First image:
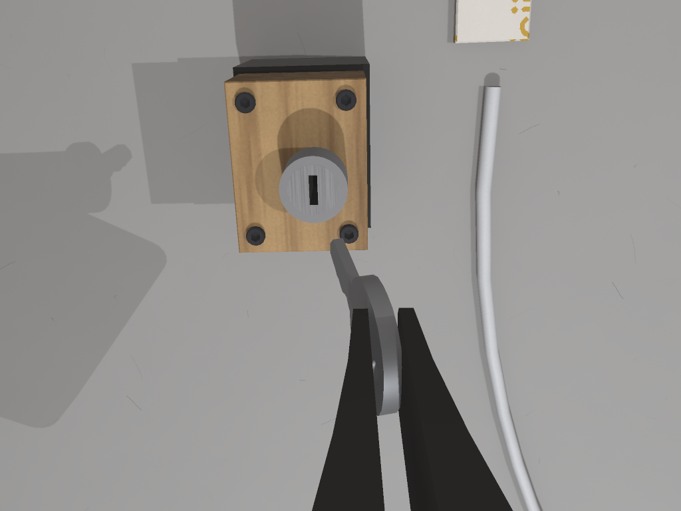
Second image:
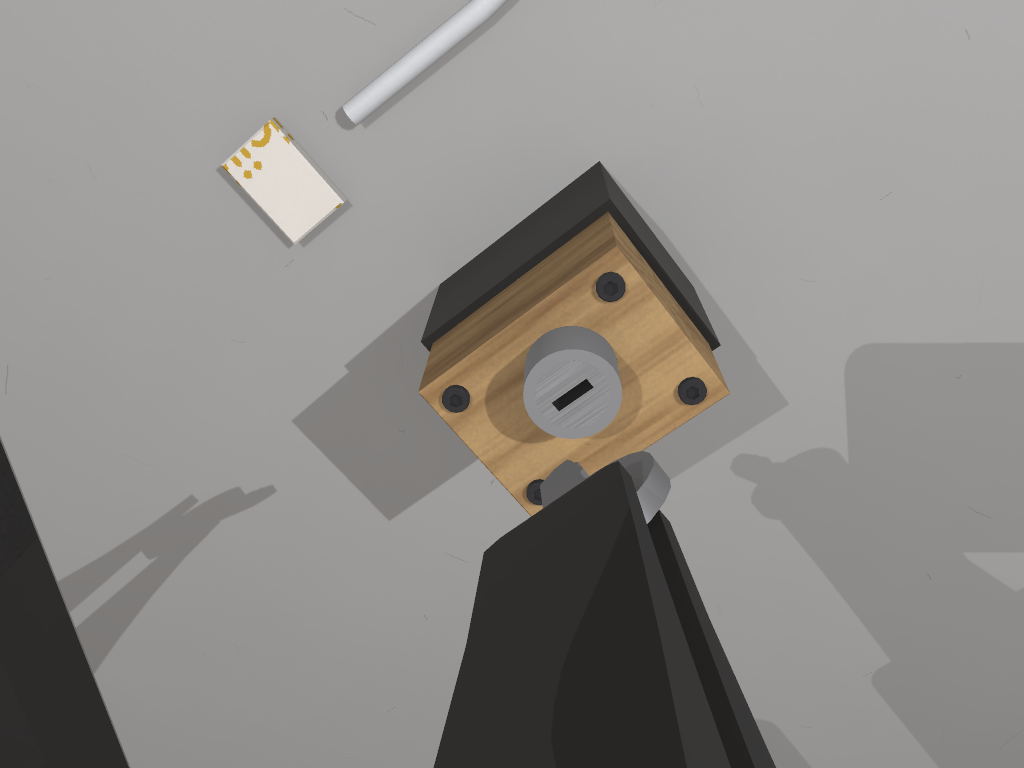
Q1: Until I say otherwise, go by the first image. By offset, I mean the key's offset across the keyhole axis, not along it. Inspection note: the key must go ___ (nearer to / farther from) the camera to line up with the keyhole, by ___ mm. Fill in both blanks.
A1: Nearer to, 1.1 mm

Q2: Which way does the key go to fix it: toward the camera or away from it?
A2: Toward the camera, 1.1 mm.

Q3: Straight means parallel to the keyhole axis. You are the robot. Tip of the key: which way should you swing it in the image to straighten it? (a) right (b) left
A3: a

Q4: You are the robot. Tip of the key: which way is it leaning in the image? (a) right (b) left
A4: b

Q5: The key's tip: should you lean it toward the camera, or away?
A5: away

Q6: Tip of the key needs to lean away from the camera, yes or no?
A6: Yes

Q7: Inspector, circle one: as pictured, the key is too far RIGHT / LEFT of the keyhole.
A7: Right
